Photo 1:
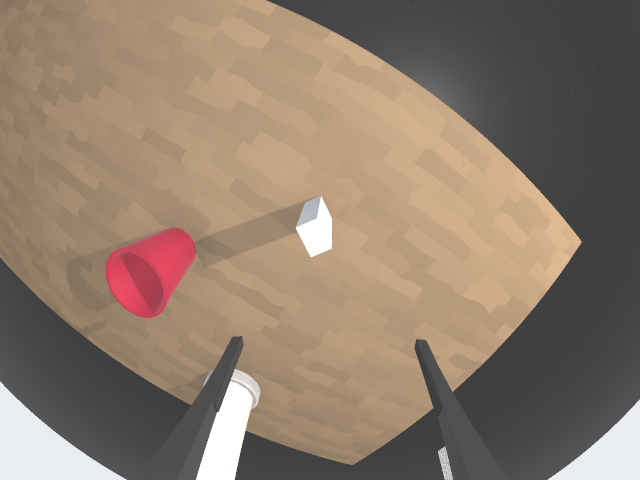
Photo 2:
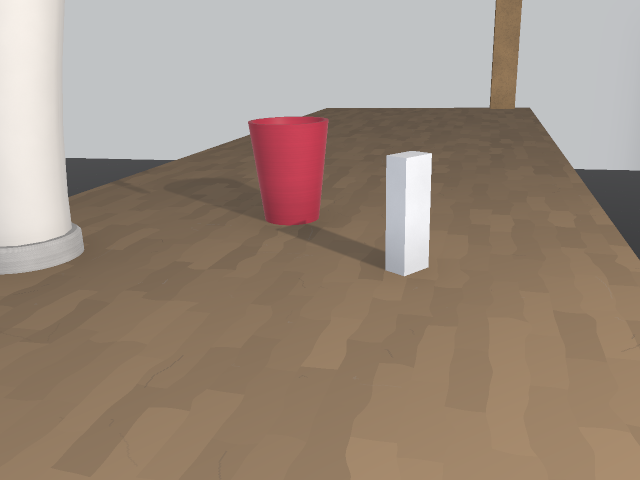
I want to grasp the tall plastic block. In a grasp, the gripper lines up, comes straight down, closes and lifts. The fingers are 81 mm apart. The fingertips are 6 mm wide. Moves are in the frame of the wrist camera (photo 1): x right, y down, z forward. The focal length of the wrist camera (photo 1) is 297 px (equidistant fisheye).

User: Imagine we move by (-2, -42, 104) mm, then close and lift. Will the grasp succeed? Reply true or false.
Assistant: false
